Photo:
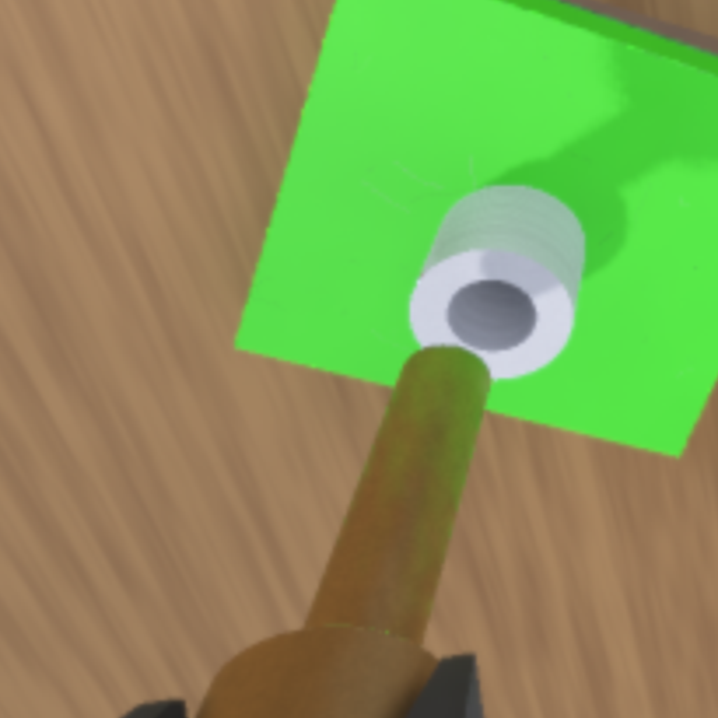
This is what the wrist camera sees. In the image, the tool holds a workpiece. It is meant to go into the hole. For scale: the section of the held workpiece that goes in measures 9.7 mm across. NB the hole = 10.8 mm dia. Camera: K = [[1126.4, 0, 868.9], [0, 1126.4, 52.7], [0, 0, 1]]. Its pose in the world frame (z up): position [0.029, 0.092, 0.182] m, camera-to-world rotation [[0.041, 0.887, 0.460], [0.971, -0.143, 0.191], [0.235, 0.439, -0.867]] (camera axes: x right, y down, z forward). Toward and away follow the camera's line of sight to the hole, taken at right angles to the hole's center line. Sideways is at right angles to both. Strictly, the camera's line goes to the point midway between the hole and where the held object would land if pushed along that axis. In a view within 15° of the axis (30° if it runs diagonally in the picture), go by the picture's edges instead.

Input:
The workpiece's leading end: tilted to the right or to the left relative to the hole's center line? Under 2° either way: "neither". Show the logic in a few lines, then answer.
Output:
Leading end at (445, 379)
30 mm back along its center line: (371, 613)
If it were straight, that would be at (370, 611)
The difference has a component of 0.7 px to the right
At about 12.21 px/mm, that's 0.7 / 12.21 = 0.1 mm
Its back end leans asin(0.1 / 30) = 0° that way
So: neither
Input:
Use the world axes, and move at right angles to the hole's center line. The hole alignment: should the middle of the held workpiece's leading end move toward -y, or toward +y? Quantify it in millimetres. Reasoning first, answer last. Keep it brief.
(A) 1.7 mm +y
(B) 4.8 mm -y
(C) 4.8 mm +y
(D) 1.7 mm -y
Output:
Move to the right ≈ 2.9 mm, along [0.41, 0.91, 0.12]
Move away from the viewer ≈ 2.4 mm, along [0.91, -0.41, 0.01]
y: 2.9 × 0.91 + 2.4 × -0.41 = 1.7 mm
So: A
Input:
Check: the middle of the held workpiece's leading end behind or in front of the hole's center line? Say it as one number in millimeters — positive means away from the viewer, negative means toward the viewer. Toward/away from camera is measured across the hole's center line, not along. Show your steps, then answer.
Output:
Leading end at (445, 379), hole at (492, 316)
Gap along the axis ≈ 15.6 mm
Pushed straight in, it lands at (473, 295)
Its miss has a component of 16.5 px toward the viewer
Scale that way ≈ 6.75 px/mm
Offset = 16.5 / 6.75 = 2.4 mm
So: -2.4
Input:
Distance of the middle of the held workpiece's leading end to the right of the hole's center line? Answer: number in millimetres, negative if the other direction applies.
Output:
-2.9
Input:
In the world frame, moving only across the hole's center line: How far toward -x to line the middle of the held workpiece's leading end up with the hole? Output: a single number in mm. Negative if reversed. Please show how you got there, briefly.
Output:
Move to the right ≈ 2.9 mm, along [0.41, 0.91, 0.12]
Move away from the viewer ≈ 2.4 mm, along [0.91, -0.41, 0.01]
x: 2.9 × 0.41 + 2.4 × 0.91 = 3.4 mm
So: -3.4
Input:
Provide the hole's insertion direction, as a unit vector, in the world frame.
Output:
[0.06, 0.11, -0.99]
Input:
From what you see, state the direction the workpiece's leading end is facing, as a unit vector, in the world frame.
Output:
[0.05, 0.11, -0.99]
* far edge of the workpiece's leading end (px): (435, 413)
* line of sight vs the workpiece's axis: 41°
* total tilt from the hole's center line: 0°
